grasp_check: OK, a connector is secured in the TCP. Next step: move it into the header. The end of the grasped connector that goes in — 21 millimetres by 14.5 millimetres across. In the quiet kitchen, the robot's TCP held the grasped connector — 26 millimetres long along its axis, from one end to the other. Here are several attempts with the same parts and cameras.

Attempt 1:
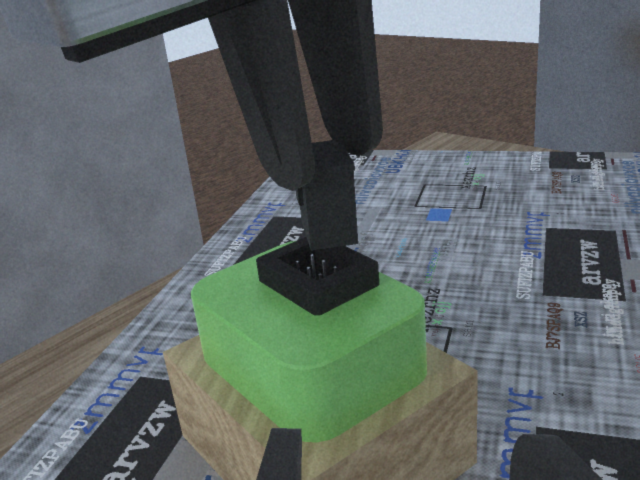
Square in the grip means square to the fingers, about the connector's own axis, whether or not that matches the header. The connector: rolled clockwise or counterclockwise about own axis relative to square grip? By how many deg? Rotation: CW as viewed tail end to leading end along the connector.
29° clockwise
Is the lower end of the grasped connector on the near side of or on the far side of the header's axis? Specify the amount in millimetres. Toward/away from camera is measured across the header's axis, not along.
2.5 mm to the far side
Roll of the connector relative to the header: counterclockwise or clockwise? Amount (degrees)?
29° clockwise
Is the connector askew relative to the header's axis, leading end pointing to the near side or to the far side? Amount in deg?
1° to the far side
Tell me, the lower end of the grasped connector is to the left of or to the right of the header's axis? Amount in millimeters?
5.1 mm right
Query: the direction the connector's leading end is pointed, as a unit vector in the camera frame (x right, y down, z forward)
[0.08, 0.89, 0.46]
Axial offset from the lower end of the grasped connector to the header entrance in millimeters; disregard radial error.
7.8 mm

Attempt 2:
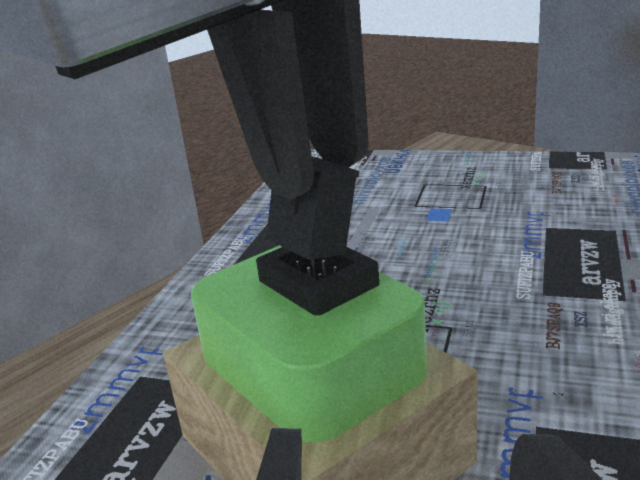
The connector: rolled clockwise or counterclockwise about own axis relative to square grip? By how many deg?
0°
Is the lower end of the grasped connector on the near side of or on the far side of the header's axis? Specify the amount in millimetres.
3.0 mm to the near side
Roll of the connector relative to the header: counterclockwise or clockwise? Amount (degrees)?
3° counterclockwise
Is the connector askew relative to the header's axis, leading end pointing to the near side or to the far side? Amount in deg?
10° to the near side
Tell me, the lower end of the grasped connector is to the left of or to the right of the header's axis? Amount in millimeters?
2.7 mm left
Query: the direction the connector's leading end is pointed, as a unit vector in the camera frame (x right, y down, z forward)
[-0.12, 0.95, 0.28]
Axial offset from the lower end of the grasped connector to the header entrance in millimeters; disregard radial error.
6.5 mm
